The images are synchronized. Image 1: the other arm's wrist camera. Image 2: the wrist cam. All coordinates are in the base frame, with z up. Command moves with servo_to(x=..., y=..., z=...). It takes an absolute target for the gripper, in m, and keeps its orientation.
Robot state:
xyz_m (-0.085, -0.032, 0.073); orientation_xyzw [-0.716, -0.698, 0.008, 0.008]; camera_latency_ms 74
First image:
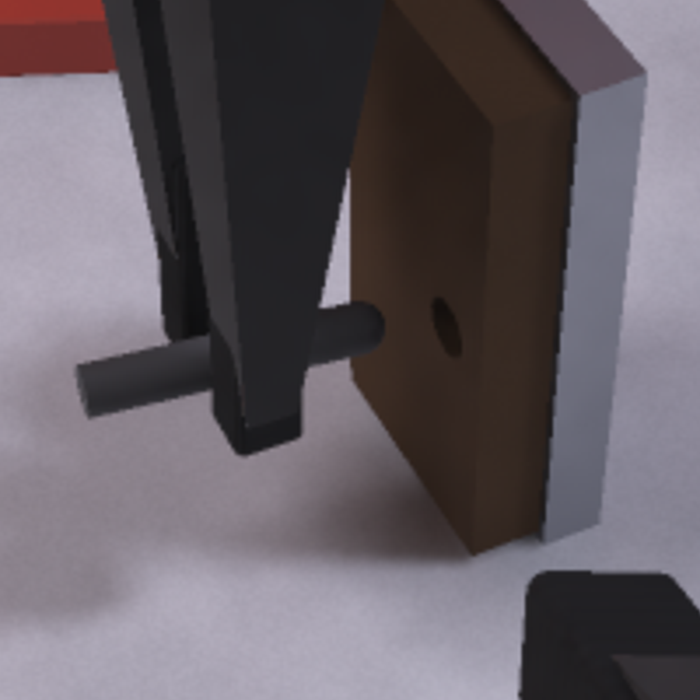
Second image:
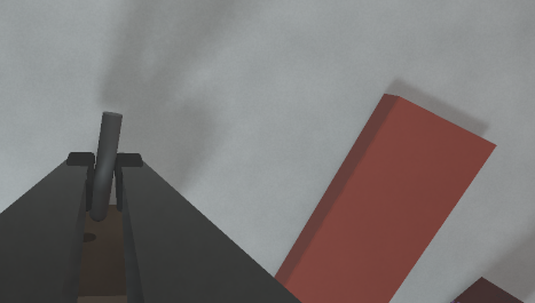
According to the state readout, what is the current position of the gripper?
(-0.085, -0.032, 0.073)
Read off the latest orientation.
[-0.716, -0.698, 0.008, 0.008]
